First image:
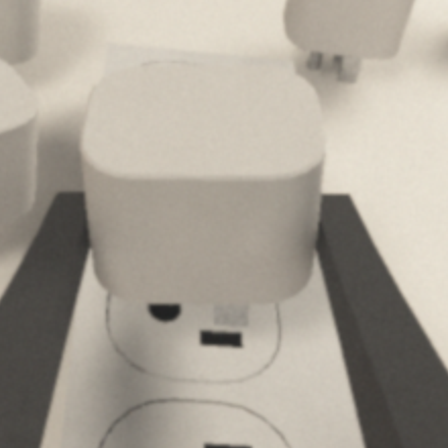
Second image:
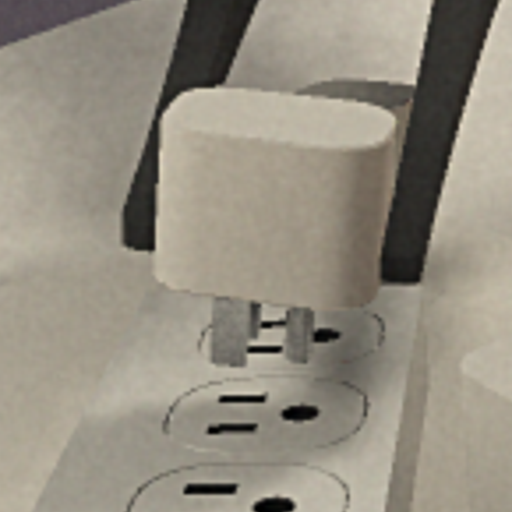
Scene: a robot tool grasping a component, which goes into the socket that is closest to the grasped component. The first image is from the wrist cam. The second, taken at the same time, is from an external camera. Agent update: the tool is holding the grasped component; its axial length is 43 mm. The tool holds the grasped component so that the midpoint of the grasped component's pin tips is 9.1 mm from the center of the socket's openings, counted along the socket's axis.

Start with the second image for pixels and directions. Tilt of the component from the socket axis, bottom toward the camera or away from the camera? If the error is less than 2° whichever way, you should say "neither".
neither

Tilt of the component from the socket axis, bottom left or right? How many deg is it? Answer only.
left, 8°

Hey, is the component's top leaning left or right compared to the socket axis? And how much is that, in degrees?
right, 8°

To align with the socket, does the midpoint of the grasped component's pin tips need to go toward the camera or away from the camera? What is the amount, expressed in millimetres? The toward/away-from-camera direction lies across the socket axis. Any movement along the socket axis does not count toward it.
toward, 4.0 mm

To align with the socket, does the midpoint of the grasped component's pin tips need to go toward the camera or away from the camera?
toward
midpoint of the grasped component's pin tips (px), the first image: [202, 295]
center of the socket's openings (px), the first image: [193, 310]
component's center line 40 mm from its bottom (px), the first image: [202, 131]
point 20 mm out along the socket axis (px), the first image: [208, 239]
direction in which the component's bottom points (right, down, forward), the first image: [0.01, 0.84, 0.54]
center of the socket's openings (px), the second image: [266, 413]
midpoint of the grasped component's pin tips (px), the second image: [263, 355]
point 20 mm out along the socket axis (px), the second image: [257, 304]
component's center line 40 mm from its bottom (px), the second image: [278, 134]
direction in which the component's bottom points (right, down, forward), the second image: [-0.05, 0.96, 0.26]
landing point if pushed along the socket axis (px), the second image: [267, 404]
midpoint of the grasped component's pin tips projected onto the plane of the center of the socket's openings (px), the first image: [196, 326]

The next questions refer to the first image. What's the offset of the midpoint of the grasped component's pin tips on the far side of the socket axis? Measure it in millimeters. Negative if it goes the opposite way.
-3.8

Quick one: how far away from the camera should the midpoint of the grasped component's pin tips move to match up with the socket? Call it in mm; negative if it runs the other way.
3.8

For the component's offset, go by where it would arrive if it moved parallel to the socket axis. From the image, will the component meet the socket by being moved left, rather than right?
Yes

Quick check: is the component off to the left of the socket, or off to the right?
It's off to the right.
